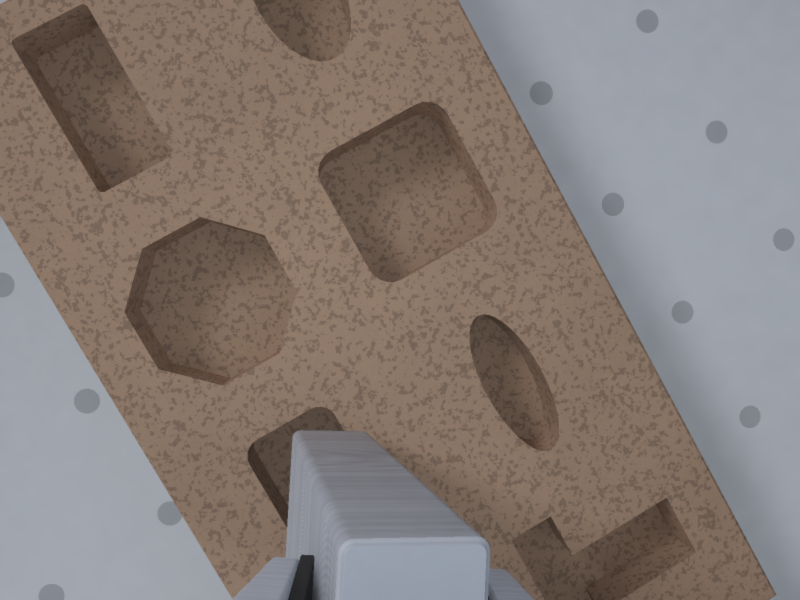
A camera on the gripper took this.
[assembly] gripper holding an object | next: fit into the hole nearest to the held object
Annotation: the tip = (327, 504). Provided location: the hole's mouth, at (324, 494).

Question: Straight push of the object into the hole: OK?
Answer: Not yet. Tilt the object's rear end 7° to the left and 4° away from the viewer, pivoting on its tip. Turn it 33° anticlockwise, as seen from its rear end. Then slide it straight in.
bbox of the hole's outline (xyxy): [240, 399, 406, 589]
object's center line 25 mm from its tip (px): (342, 538)
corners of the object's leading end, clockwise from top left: (295, 432), (366, 434), (358, 575), (287, 577)
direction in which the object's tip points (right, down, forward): [-0.22, 0.04, 0.97]
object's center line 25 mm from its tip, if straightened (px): (325, 548)
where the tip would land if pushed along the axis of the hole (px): (327, 497)
